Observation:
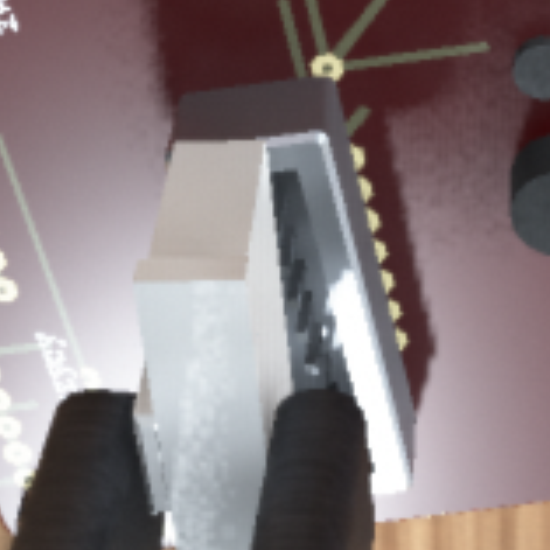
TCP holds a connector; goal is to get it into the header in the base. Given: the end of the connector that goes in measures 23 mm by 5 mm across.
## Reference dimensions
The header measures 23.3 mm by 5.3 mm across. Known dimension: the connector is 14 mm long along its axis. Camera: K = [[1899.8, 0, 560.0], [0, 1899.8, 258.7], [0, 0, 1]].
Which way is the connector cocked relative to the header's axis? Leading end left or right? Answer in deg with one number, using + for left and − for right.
0.7
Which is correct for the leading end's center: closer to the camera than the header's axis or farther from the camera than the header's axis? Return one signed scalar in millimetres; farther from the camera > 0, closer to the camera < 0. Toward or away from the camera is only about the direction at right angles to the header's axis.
-2
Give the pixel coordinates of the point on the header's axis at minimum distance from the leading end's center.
[295, 343]
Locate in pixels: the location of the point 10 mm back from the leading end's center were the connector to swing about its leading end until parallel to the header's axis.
[221, 413]
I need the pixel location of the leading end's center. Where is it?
[241, 303]
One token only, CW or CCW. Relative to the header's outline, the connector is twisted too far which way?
CW
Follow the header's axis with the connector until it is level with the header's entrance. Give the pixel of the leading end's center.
[242, 296]
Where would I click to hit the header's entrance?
[296, 336]
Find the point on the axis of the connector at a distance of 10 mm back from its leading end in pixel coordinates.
[223, 414]
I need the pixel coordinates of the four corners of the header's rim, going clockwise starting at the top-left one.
[205, 181], [297, 169], [376, 473], [294, 483]
